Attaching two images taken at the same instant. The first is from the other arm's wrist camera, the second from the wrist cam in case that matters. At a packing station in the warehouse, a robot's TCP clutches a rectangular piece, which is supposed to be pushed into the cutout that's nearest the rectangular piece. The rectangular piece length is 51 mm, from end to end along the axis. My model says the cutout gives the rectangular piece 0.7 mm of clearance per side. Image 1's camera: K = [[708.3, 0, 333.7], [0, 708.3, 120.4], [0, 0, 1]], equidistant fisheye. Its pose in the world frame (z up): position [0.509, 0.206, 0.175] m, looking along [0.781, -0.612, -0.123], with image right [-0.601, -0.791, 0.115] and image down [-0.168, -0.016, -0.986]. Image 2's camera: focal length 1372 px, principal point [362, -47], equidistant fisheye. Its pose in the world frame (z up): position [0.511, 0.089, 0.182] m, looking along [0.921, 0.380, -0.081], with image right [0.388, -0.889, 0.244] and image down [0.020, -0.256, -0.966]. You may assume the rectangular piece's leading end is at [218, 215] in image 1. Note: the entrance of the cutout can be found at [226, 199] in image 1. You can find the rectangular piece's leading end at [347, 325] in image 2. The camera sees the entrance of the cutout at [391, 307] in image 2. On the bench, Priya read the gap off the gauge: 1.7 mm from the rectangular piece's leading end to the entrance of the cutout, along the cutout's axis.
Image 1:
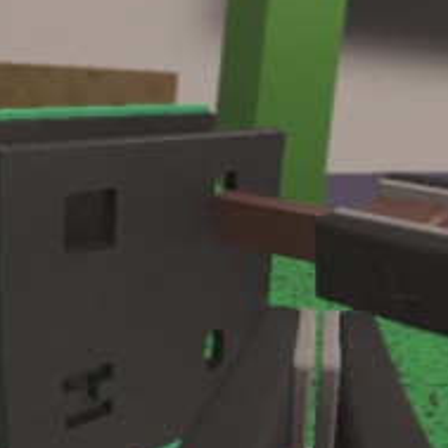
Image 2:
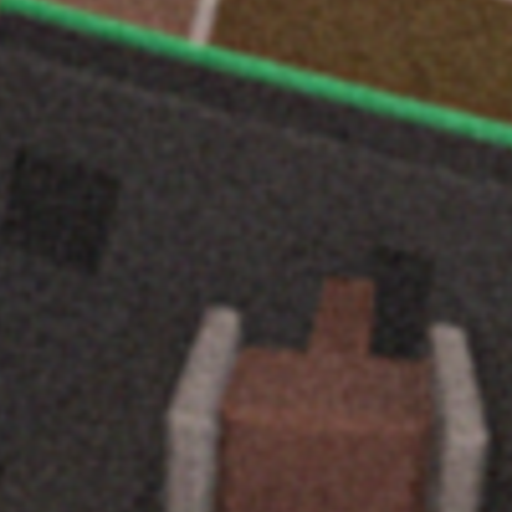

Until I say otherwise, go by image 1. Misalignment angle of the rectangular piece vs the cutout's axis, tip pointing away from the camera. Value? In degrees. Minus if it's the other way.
-1

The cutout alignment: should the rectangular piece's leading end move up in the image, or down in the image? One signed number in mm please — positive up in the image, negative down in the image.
4

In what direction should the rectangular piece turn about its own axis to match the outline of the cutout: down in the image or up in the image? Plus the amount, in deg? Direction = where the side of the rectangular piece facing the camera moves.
Up, 10°

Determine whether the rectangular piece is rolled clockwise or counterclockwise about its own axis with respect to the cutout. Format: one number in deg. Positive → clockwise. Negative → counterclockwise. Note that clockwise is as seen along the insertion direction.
-10

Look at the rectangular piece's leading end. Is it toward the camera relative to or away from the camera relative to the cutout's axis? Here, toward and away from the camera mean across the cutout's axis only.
Toward

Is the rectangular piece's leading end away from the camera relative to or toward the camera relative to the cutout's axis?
Toward

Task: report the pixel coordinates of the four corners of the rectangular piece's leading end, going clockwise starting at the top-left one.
[208, 195], [223, 189], [228, 233], [213, 240]

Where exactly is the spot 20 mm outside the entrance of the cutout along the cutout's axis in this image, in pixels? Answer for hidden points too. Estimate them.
[296, 221]

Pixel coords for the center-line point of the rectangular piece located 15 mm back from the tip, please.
[273, 226]

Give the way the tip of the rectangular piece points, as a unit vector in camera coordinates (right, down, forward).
[-0.85, -0.08, 0.52]

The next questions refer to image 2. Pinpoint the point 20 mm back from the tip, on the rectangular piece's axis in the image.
[338, 382]

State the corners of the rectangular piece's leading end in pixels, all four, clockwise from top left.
[327, 276], [374, 279], [367, 374], [320, 371]

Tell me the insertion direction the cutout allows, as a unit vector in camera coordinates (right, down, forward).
[0.10, -0.06, 0.99]

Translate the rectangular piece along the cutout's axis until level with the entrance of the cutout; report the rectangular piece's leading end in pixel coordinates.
[349, 320]

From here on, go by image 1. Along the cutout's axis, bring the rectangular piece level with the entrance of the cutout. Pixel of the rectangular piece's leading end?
[213, 213]

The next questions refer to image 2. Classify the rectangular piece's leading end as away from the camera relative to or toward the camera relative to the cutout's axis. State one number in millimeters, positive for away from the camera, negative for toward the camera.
3

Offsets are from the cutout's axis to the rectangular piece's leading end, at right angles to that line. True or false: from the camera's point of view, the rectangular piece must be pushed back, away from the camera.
False

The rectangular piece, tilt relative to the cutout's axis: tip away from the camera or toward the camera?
Away

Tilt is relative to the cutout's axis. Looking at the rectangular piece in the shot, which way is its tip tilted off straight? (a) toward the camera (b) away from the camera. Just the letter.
b
